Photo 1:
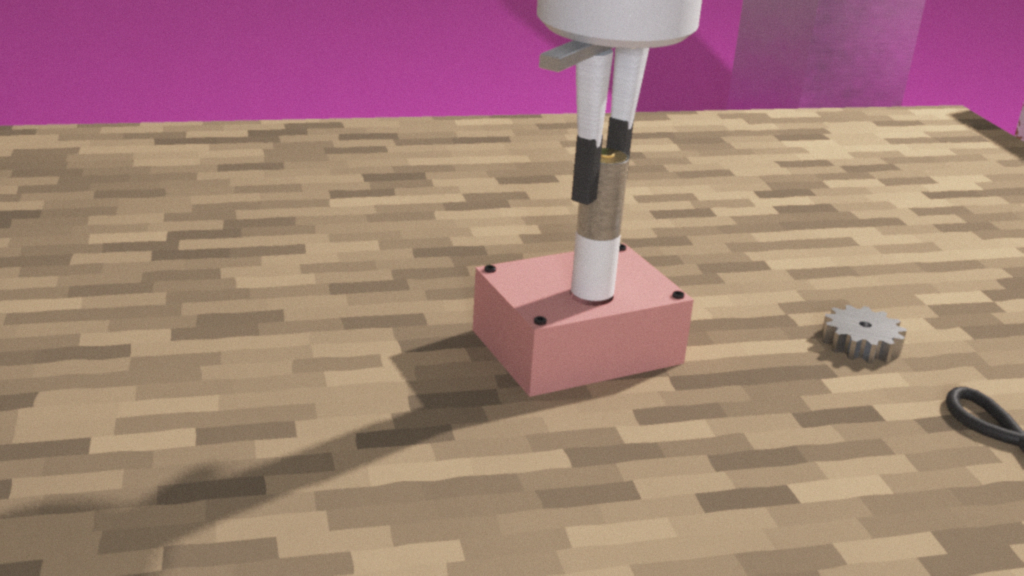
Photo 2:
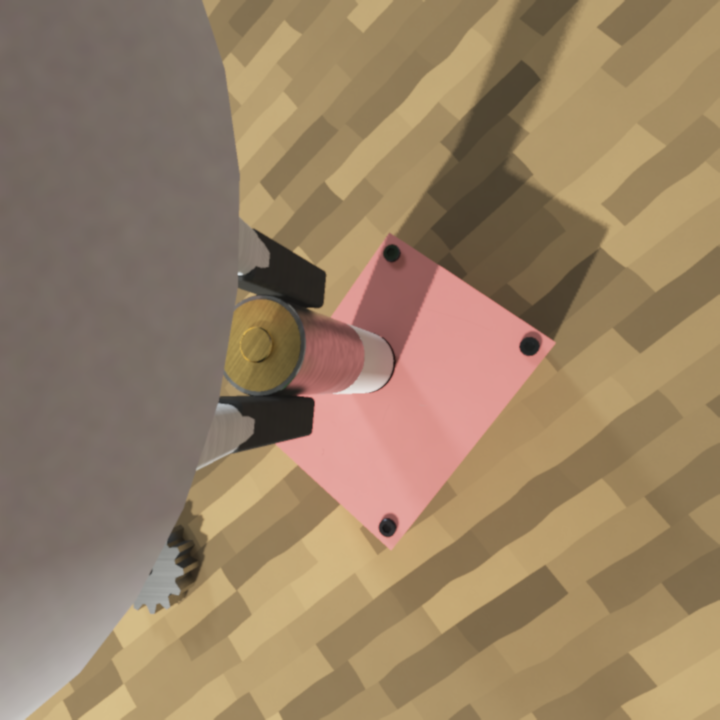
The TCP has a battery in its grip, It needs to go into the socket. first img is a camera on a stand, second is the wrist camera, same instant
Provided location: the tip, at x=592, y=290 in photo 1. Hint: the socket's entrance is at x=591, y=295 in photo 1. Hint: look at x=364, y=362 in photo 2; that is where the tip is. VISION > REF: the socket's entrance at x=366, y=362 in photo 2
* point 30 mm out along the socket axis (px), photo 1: x=597, y=239
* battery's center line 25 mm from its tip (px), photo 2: x=338, y=358
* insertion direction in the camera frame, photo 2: [0.33, 0.05, 0.94]
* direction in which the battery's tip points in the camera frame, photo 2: [0.33, 0.05, 0.94]
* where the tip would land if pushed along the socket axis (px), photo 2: x=366, y=362
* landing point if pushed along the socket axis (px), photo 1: x=591, y=295
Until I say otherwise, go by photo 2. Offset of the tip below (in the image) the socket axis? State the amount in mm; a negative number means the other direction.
0.0
